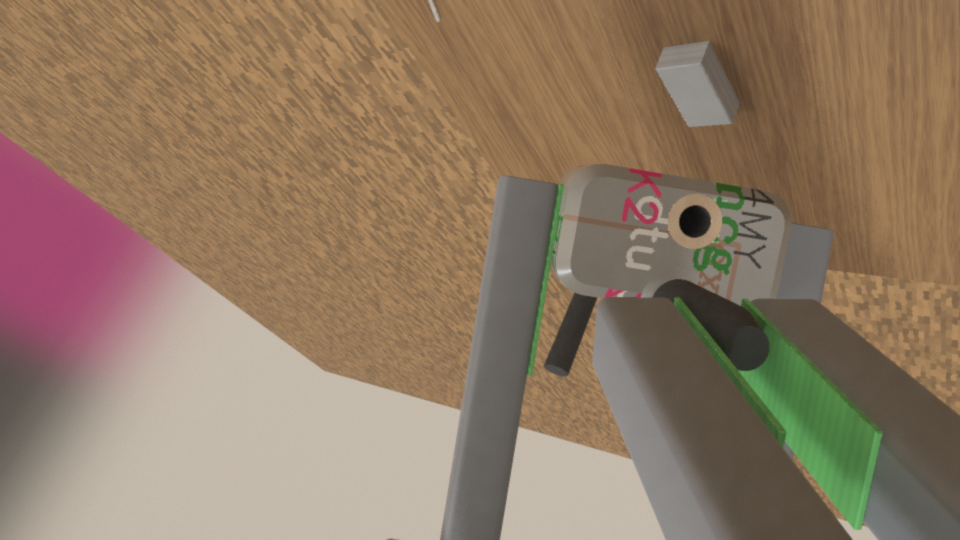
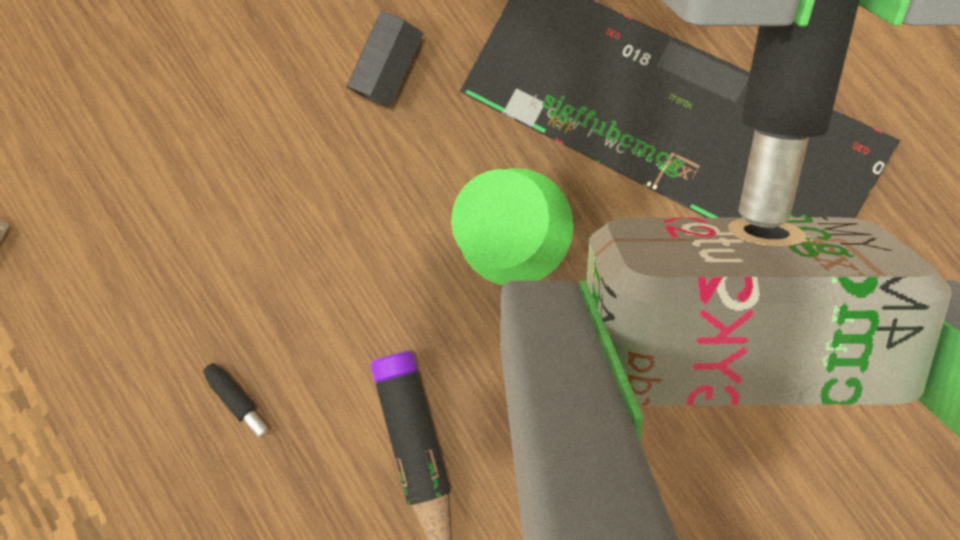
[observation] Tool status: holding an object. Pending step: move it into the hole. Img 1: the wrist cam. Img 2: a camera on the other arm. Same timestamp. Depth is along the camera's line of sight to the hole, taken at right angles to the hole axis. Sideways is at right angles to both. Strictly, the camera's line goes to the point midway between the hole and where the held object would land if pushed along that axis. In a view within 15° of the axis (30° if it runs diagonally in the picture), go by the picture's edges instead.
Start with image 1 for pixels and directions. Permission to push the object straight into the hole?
Not yet. Tilt the object's tail end 2° toward the viewer, pivoting on its tip. Shift the object 14.1 mm toward the top of the picture and 3.3 mm away from the viewer. Then guide it straight in.
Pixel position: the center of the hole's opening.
(694,221)
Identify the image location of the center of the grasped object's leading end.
(656,294)
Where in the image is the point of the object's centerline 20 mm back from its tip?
(697,318)
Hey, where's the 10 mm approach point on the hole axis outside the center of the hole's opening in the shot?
(713,225)
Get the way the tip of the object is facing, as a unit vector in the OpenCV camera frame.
[-0.08, -0.15, 0.99]
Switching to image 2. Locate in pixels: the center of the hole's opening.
(766,231)
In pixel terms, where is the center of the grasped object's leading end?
(762,221)
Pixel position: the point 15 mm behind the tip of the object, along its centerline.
(791,87)
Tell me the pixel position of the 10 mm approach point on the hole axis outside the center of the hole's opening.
(779,157)
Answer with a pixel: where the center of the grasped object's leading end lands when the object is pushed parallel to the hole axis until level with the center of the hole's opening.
(753,273)
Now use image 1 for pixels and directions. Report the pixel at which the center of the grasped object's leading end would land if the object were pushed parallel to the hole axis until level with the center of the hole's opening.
(646,288)
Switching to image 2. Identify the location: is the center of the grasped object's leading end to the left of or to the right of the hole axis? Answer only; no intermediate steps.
Left
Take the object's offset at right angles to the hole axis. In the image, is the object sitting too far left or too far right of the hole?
Left
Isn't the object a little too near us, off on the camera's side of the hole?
Yes
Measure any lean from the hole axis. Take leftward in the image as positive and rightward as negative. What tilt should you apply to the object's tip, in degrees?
-2°
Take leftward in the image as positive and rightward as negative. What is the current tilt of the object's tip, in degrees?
2°
